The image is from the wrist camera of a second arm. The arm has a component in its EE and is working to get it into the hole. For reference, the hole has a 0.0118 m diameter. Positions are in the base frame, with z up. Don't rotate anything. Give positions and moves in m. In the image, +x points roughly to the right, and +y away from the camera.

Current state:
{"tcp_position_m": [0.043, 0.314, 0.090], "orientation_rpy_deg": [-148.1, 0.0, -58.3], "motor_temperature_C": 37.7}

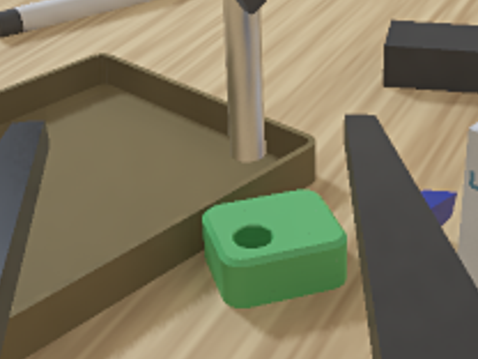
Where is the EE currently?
[0.043, 0.314, 0.090]
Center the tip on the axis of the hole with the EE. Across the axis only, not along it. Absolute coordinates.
[0.044, 0.314, 0.090]
